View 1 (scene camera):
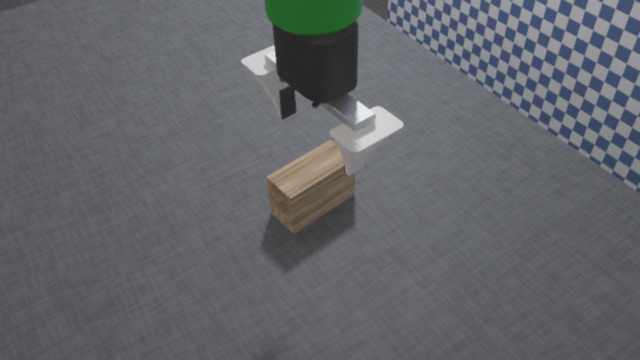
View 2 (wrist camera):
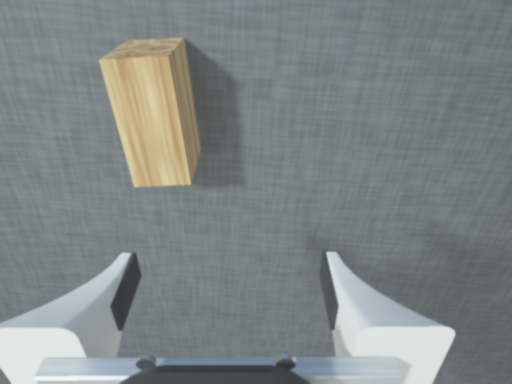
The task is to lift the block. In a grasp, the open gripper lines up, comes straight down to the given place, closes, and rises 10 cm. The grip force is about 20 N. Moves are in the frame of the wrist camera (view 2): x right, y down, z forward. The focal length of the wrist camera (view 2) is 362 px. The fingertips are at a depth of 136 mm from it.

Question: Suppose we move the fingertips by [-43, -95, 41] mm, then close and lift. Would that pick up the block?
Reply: Yes

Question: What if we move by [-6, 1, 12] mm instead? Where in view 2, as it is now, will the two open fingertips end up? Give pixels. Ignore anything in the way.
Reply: [133, 259] and [299, 259]

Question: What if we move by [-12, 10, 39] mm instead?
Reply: [140, 269] and [281, 268]

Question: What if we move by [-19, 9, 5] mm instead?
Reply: [94, 284] and [269, 283]

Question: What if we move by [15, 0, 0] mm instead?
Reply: [180, 263] and [361, 263]

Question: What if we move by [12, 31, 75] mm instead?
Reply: [202, 290] and [318, 290]

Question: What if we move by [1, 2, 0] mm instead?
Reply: [143, 268] and [324, 268]

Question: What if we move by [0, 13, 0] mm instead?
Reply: [139, 299] and [320, 298]

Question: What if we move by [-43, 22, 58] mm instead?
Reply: [92, 283] and [220, 282]
